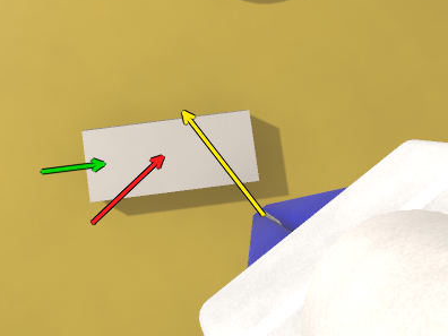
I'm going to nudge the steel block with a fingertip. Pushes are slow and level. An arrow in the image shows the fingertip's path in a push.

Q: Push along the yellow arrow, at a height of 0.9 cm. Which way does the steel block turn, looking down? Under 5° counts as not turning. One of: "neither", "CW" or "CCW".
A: CCW
